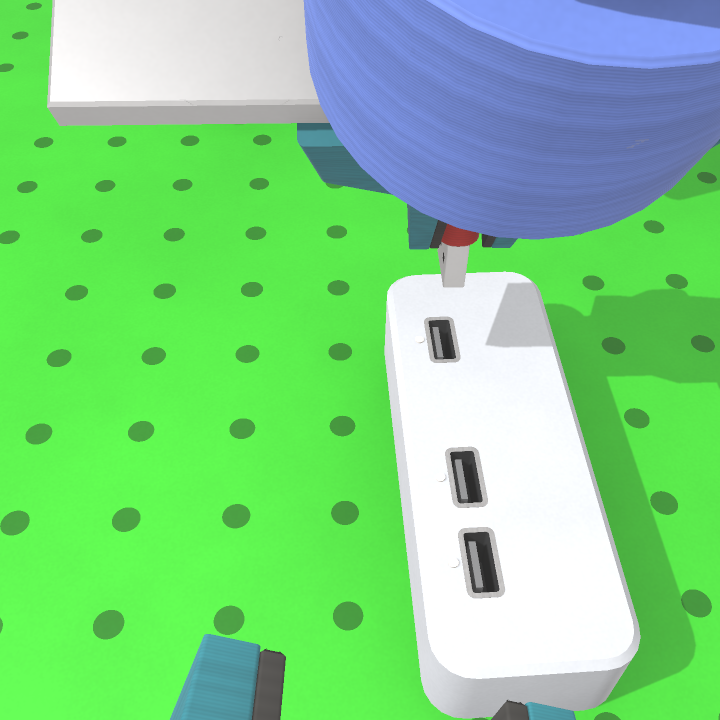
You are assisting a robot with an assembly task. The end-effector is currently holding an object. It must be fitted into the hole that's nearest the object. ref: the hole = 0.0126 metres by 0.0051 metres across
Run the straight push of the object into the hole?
Yes. It's lined up and straight, so push it straight in.

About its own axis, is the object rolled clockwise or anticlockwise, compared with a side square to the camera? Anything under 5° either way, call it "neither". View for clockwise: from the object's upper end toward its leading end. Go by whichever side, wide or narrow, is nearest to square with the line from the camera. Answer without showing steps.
anticlockwise

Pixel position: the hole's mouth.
[441, 339]

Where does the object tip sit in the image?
[450, 269]

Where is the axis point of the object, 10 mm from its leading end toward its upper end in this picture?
[454, 233]

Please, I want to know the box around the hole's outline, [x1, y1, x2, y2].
[428, 319, 456, 359]

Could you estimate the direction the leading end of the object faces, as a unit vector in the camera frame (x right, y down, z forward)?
[-0.02, 0.66, 0.75]

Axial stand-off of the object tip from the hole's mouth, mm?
22.2 mm

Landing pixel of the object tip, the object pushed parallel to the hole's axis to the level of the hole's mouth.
[442, 338]

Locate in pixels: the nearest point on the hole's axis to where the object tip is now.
[450, 269]
